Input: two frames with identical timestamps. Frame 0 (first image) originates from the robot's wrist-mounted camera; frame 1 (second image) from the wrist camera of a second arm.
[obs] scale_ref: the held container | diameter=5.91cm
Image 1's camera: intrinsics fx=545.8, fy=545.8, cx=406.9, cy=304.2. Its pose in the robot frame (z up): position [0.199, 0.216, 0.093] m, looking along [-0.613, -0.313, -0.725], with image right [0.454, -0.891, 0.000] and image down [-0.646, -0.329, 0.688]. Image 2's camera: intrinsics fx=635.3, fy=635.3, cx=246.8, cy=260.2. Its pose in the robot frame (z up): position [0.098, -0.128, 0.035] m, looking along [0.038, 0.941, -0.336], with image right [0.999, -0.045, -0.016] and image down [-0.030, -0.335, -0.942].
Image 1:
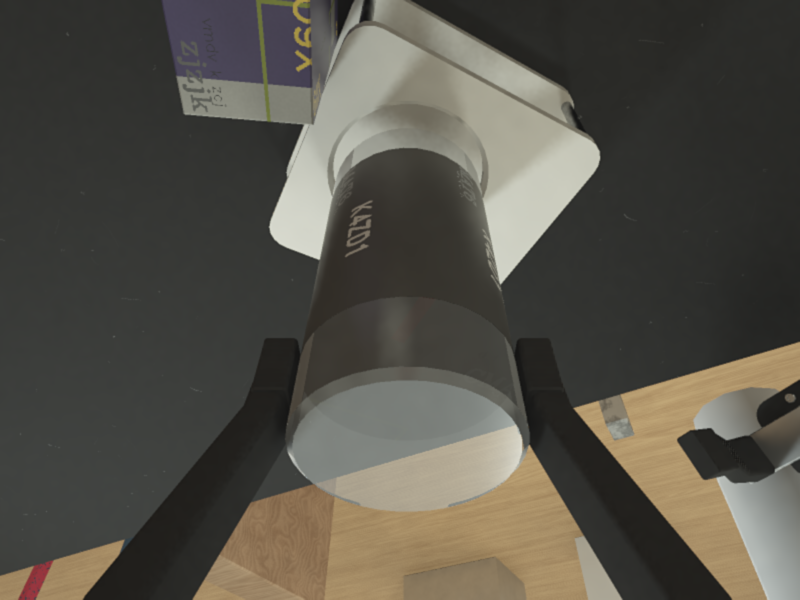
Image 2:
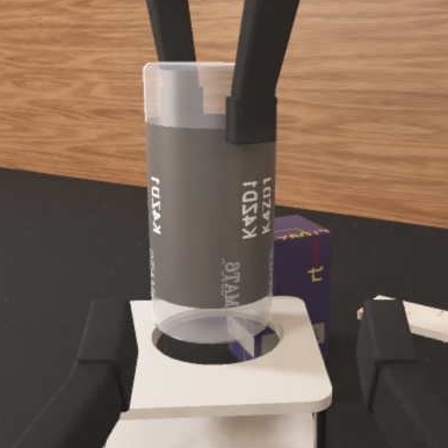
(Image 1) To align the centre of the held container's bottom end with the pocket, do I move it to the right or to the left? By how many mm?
Right, 0.3 mm
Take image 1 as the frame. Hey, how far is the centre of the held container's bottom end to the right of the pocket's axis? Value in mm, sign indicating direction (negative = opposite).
-0.3
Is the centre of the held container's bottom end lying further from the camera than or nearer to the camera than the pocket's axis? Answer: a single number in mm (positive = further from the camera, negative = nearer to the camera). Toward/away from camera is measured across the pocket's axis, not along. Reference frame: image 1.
2.7
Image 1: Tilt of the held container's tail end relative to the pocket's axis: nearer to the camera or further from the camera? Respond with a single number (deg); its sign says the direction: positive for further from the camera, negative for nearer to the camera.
-2
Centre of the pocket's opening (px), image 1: (408, 179)
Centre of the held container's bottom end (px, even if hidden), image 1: (407, 195)
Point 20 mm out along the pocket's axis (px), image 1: (408, 206)
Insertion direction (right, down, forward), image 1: [0.00, -0.69, 0.73]
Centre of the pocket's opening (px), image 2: (217, 332)
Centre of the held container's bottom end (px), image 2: (212, 319)
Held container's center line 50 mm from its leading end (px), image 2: (211, 222)
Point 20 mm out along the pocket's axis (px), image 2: (216, 296)
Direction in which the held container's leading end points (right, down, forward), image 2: [-0.01, 0.95, 0.32]
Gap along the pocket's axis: 7.9 mm
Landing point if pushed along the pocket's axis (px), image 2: (212, 333)
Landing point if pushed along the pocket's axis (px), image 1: (407, 185)
